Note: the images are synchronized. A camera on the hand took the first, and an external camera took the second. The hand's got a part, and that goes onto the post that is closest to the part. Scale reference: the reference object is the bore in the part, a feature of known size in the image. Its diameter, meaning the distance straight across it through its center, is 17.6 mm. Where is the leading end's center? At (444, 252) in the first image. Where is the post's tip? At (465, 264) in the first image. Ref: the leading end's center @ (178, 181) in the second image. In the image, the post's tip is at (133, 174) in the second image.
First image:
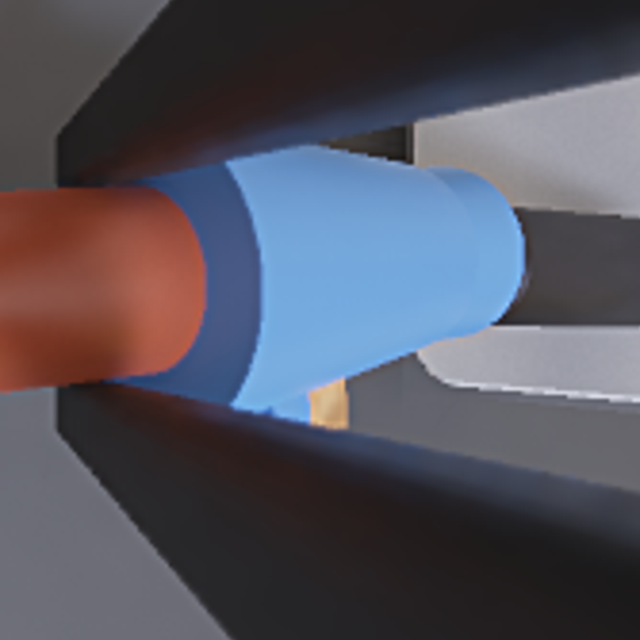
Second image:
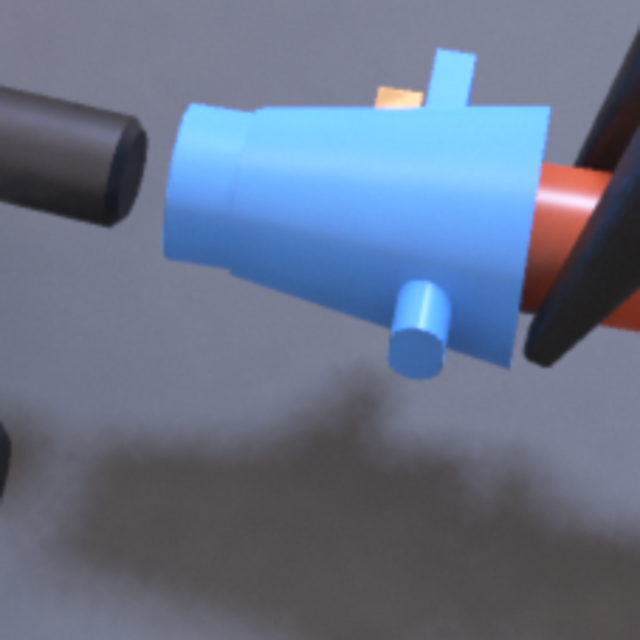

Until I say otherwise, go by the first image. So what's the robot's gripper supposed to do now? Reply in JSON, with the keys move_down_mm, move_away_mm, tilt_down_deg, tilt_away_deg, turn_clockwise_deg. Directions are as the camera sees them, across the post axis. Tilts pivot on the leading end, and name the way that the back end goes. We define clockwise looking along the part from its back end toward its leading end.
{"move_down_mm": 1.4, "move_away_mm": 2.3, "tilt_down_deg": -6, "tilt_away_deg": 0, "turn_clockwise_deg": 0}
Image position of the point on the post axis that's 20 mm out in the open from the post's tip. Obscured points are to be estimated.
(362, 259)
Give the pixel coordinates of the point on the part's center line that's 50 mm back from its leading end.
(149, 278)
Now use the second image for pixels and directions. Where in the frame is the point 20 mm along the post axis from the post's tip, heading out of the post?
(263, 205)
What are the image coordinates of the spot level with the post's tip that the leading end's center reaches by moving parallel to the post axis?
(130, 170)
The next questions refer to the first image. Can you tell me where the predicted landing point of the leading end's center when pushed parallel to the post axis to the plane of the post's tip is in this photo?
(481, 254)
